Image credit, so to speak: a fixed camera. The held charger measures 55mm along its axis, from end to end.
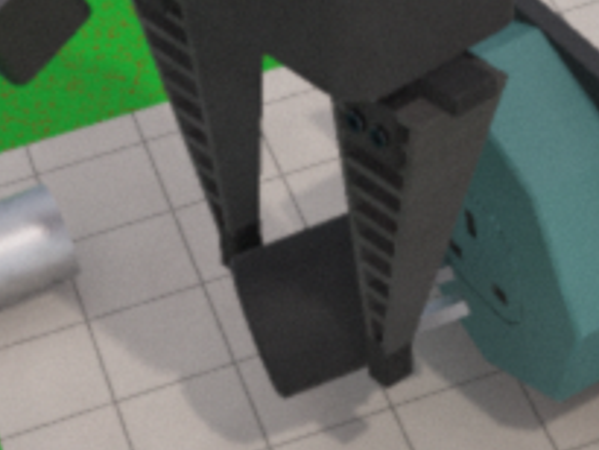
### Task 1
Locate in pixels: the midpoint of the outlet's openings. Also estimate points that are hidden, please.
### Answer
(473, 244)

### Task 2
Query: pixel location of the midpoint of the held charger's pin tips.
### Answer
(447, 253)

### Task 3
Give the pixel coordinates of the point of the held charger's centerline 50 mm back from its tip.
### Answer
(270, 322)

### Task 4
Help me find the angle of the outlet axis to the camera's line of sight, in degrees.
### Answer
70.7°

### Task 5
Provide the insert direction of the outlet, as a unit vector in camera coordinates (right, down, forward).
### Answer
[0.85, -0.42, 0.32]

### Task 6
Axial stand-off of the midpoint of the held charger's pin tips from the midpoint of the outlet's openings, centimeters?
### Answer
0.5 cm

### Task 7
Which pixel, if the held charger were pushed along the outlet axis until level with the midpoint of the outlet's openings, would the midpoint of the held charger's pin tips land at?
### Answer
(463, 245)

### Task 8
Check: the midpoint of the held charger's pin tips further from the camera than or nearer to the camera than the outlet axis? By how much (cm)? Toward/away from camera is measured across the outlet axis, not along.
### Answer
Can't tell exactly from this view: somewhere between 0.1 cm further and 1.1 cm further. A closer look or another angle would help.

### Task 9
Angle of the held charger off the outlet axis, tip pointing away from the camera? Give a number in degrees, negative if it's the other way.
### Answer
-17.6

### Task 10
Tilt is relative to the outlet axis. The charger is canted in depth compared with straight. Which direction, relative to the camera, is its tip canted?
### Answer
Toward the camera

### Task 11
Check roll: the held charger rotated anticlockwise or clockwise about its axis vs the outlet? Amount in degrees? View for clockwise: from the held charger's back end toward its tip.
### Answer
anticlockwise, 19.0°

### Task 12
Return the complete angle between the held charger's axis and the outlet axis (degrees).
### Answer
18.5°

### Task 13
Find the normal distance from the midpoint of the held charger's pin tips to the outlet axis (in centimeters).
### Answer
0.7 cm
